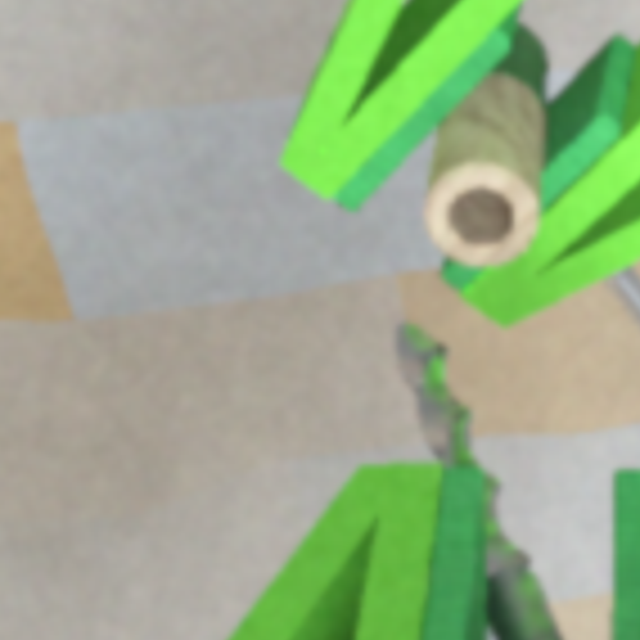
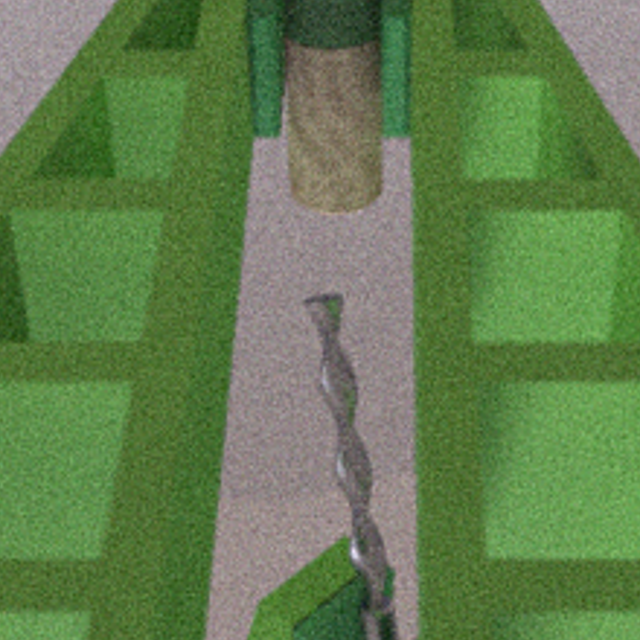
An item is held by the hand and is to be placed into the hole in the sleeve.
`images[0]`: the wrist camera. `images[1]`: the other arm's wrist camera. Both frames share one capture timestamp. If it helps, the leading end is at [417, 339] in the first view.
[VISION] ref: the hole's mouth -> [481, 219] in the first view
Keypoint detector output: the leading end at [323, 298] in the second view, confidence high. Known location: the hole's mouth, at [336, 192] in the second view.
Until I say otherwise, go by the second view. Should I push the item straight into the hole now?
No. Swing the item's rear end 8° left and 11° away from the camera, pivoting on its leading end. Move the item 1 mm right and 4 mm toward the camera. Then slide it straight in.
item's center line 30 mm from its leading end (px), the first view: [514, 602]
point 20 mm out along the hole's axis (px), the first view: [463, 379]
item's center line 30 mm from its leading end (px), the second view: [377, 615]
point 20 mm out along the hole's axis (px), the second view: [339, 400]
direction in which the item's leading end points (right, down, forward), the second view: [-0.15, -0.96, -0.24]
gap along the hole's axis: 12 mm
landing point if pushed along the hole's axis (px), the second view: [320, 169]
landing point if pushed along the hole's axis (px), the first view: [430, 244]
